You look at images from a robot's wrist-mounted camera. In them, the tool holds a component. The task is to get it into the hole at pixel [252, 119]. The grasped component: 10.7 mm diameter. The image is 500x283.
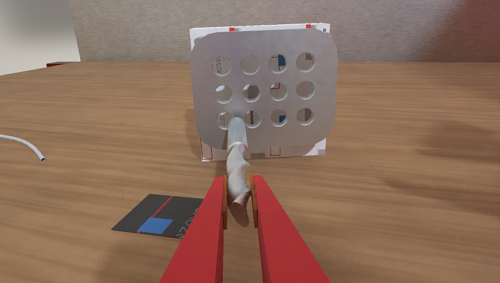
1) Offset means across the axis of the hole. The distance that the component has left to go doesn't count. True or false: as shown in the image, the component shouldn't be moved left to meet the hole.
True
